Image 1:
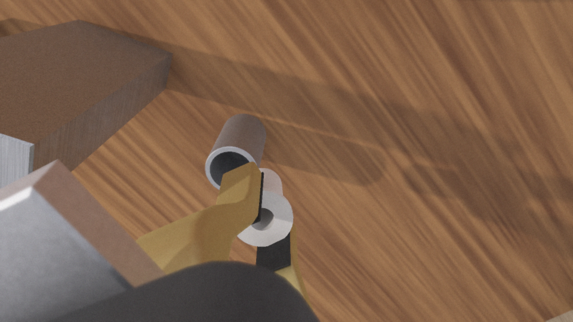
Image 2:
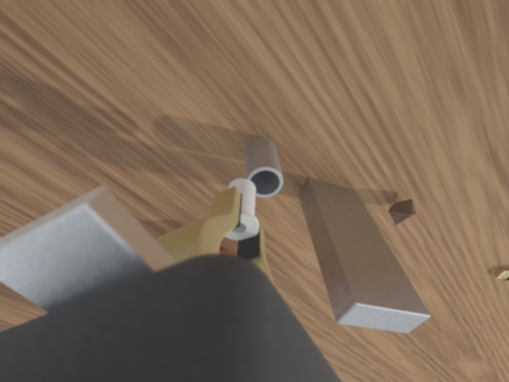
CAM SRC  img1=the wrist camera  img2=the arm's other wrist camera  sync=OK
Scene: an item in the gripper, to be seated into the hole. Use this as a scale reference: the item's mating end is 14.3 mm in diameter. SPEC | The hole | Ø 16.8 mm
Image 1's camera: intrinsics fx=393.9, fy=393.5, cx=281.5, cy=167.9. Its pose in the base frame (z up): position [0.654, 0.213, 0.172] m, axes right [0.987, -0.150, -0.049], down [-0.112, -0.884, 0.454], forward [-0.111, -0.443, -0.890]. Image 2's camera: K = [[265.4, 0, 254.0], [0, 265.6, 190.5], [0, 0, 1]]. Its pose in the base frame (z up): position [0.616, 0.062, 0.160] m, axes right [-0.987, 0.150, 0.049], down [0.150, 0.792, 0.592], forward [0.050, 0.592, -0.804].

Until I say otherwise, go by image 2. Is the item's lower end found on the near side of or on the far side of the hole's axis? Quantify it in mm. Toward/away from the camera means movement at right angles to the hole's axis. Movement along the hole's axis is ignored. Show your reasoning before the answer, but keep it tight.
Image 2: leading end at (242, 188), hole at (264, 183)
Image 1: leading end at (262, 186), hole at (231, 171)
Let g be the gap along the axis, d the offset away from image 2's camera, and s the offset to the right in image 2
s ≈ -12.7 mm
In image 2 it looks 1.2 mm out along the axis: 0.57 g + 0.82 d + 0.06 s = 1.2
In image 1 it looks 1.4 mm out along the axis: 0.49 g - 0.8 d + 0.36 s = 1.4
Solving: g = 7.5 mm, d = -2.8 mm
Final answer: 2.8 mm to the near side
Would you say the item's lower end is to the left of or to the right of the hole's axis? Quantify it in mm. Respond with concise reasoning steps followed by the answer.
Leading end at (242, 188), hole at (264, 183)
Gap along the axis ≈ 7.4 mm
Pushed straight in, it lands at (242, 180)
Its miss has a component of 22.7 px left
Scale that way ≈ 1.79 px/mm
Offset = 22.7 / 1.79 = 12.7 mm
Final answer: 12.7 mm left
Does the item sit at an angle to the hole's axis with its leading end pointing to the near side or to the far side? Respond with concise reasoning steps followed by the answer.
Leading end at (242, 188)
20 mm back along its center line: (239, 217)
If it were straight, that would be at (242, 213)
The difference has a component of 3.6 px to the far side
At about 1.59 px/mm, that's 3.6 / 1.59 = 2.3 mm
Its back end leans asin(2.3 / 20) = 7° that way, so its leading end points to the near side
Final answer: near side
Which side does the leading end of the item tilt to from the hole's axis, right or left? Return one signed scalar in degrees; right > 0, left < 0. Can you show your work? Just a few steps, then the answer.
Leading end at (242, 188)
20 mm back along its center line: (239, 217)
If it were straight, that would be at (242, 213)
The difference has a component of 3.9 px left
At about 2.11 px/mm, that's 3.9 / 2.11 = 1.8 mm
Its back end leans asin(1.8 / 20) = 5° that way, so its leading end points right
Final answer: +5
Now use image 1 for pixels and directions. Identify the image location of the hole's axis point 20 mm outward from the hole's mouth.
(221, 198)
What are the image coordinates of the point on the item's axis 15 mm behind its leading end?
(262, 203)
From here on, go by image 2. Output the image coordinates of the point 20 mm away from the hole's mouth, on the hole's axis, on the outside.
(268, 205)
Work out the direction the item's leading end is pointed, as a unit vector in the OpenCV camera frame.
[0.04, -0.68, 0.73]
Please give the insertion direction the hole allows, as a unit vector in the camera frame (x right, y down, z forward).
[-0.05, -0.59, 0.80]
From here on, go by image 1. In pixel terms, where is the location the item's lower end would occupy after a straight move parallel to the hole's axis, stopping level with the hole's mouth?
(264, 176)
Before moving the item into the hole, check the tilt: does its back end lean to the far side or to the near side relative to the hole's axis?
near side
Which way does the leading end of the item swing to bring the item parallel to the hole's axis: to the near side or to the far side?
near side
